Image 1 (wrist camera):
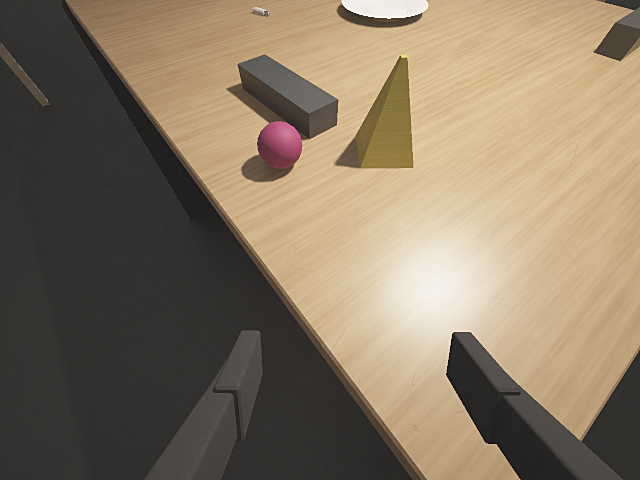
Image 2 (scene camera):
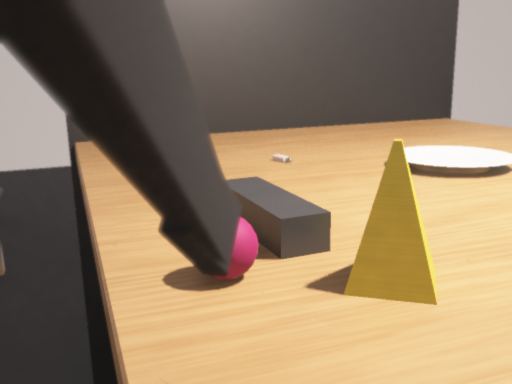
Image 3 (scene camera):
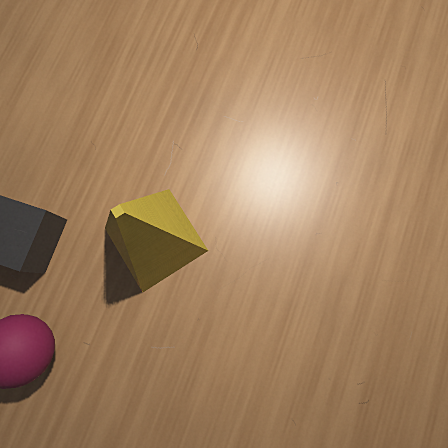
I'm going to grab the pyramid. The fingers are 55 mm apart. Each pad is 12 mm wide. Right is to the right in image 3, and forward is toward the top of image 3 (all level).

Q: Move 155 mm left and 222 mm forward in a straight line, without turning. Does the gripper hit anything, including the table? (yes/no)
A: no
